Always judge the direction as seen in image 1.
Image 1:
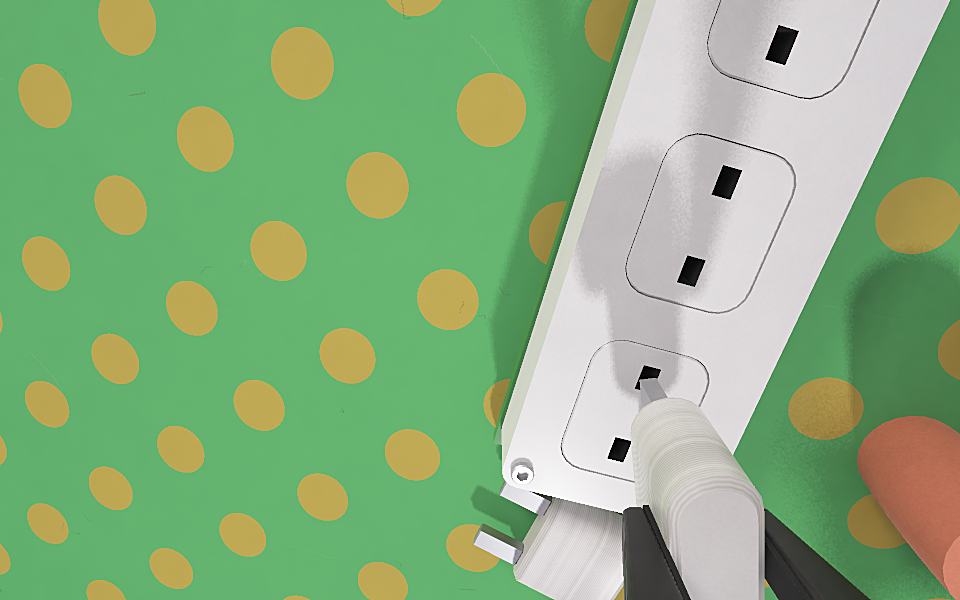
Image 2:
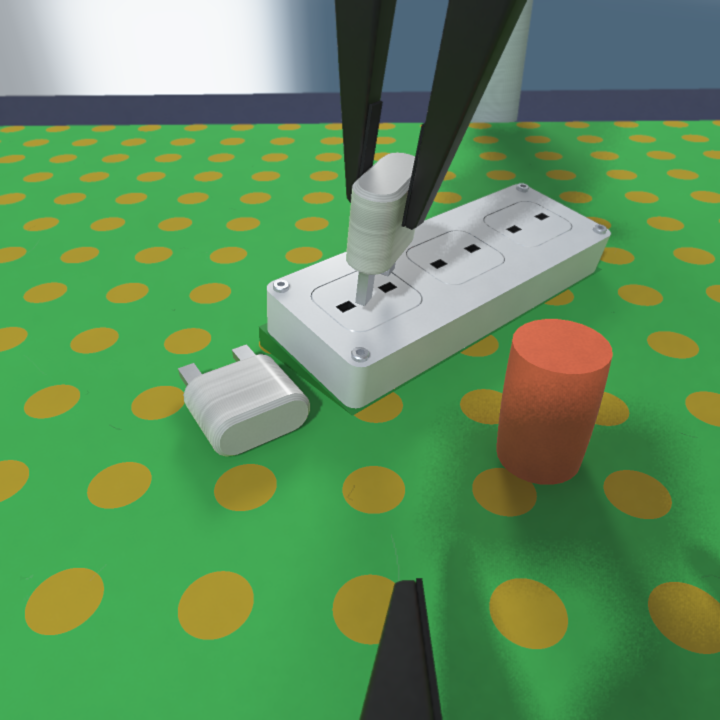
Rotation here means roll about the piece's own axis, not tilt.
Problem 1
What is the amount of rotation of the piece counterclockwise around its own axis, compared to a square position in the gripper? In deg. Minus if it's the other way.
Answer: +8.4
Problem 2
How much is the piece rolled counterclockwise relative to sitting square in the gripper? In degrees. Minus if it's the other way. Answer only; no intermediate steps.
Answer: +8.4
